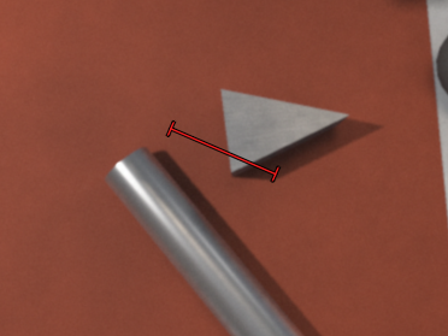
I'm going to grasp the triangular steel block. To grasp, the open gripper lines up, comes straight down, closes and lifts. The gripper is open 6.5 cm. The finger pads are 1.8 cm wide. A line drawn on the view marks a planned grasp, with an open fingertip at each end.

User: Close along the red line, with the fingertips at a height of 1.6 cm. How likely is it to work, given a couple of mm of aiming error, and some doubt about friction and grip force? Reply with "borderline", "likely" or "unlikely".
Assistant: unlikely
